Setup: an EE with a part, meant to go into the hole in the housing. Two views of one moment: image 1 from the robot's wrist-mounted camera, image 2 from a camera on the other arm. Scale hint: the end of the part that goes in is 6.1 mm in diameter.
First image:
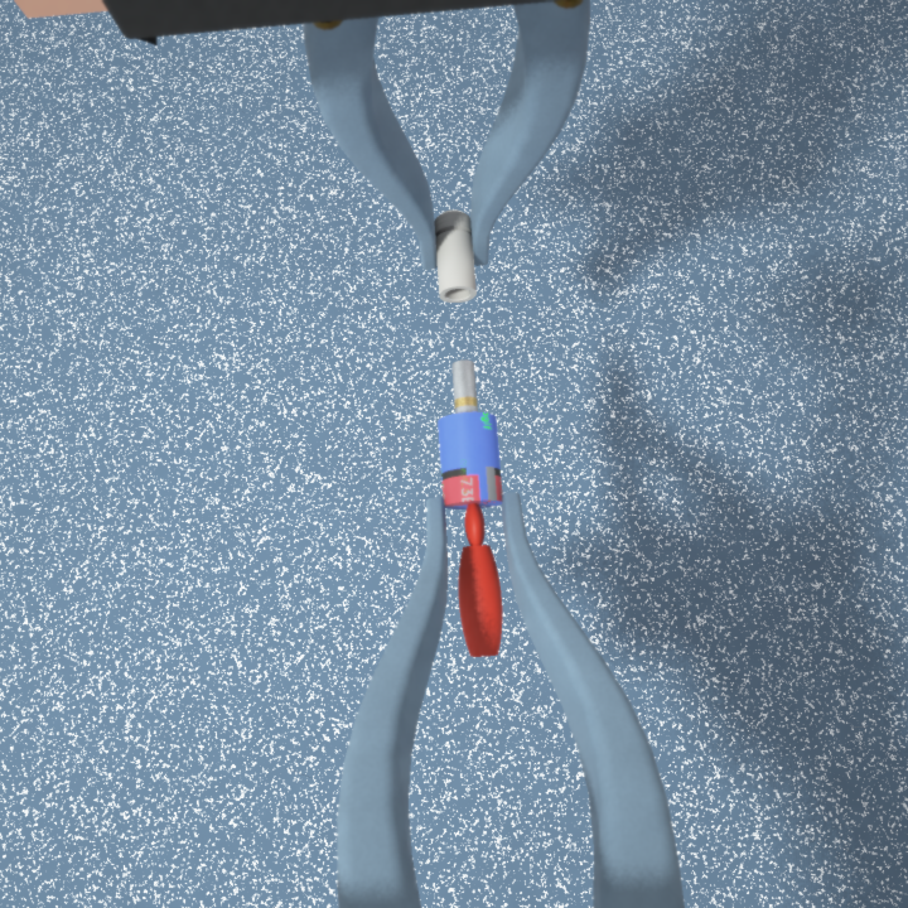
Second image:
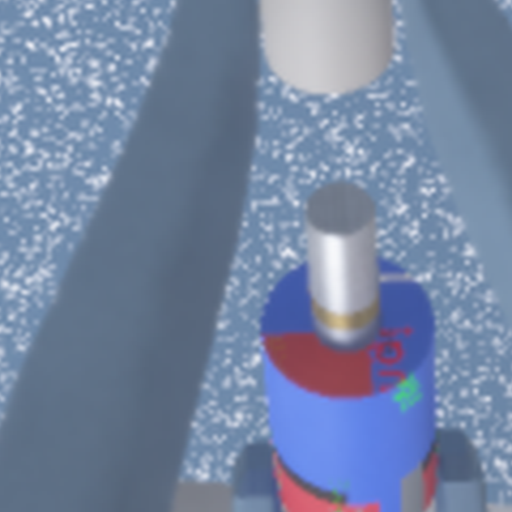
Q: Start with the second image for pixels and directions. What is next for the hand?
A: It's lined up and straight, so guide it straight in.

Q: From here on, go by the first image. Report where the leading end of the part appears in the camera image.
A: (462, 363)

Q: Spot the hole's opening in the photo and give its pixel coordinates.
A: (457, 294)

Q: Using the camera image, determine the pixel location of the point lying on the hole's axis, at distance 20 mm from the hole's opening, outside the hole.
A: (462, 362)

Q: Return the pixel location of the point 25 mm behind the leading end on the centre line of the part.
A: (469, 453)

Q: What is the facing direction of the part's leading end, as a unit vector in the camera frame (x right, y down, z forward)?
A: [-0.06, -0.97, 0.22]

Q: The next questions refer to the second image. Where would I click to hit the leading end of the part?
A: (339, 208)

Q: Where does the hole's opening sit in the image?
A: (329, 45)

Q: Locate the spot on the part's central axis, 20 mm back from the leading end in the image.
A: (349, 351)

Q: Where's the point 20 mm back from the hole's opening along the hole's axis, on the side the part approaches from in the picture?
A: (339, 206)

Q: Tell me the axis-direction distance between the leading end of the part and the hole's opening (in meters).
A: 0.0203

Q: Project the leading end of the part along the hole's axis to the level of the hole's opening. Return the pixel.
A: (329, 45)

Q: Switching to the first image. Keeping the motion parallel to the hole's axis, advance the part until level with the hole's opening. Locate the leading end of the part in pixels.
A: (457, 294)

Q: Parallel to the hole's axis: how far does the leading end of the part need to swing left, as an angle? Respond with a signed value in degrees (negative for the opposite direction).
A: 0.0
